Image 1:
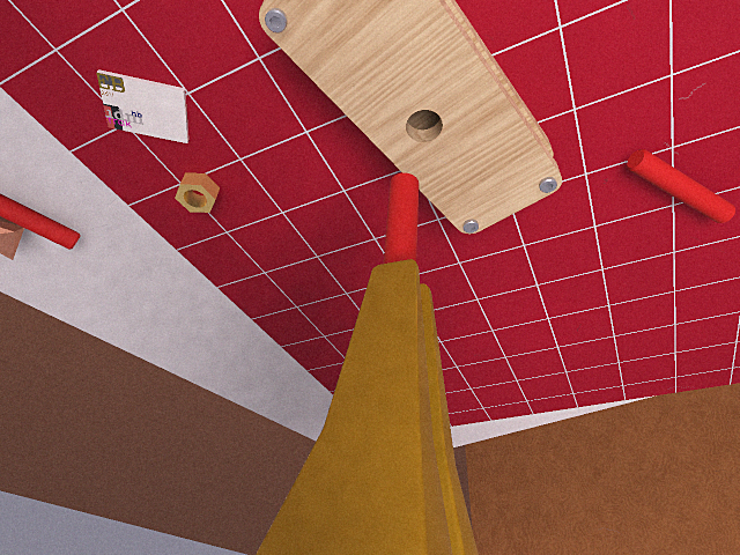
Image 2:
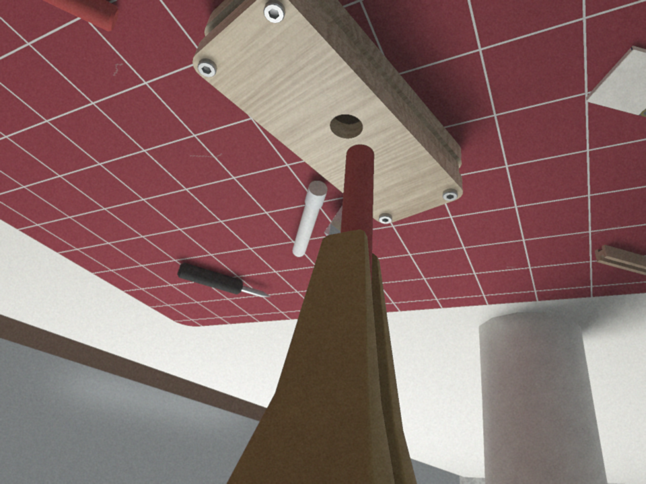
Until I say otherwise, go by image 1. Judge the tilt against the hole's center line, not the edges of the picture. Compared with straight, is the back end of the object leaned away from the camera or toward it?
Away from the camera
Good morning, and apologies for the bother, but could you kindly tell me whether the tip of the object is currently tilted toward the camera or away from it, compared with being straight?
Toward
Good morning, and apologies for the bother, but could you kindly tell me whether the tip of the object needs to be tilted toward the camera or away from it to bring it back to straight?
Away
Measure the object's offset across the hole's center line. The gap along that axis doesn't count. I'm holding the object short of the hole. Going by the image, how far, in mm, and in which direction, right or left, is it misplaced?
7 mm, left
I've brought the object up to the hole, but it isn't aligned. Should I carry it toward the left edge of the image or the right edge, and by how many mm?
The right edge, 7 mm
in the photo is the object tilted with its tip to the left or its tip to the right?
right
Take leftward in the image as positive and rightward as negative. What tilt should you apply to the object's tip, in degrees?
3°
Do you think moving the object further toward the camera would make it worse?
No
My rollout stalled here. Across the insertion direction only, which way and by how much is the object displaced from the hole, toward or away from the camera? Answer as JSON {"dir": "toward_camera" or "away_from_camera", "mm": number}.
{"dir": "away_from_camera", "mm": 8}
